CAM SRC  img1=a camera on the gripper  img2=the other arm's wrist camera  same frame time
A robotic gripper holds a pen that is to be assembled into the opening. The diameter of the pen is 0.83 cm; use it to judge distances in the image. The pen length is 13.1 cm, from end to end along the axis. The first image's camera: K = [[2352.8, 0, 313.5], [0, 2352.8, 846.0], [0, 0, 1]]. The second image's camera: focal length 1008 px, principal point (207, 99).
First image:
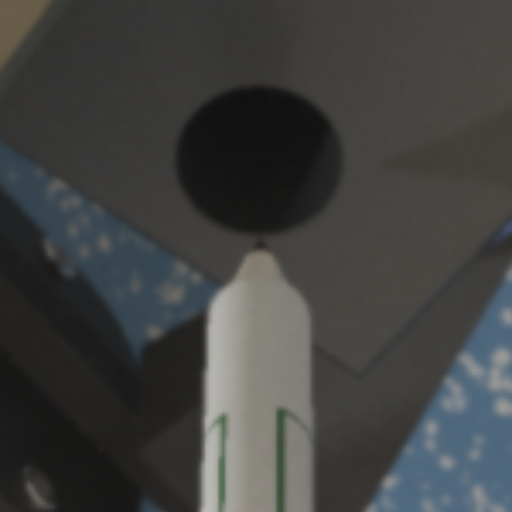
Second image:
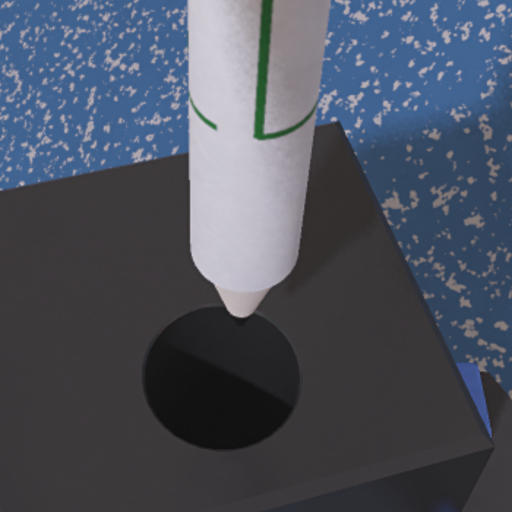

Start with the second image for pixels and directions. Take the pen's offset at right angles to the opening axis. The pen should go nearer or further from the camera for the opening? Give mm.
Further, 0.8 mm.

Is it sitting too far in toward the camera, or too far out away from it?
Too far in toward the camera

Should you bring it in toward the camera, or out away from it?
Out away from it

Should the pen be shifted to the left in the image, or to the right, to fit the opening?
It should be shifted to the left.
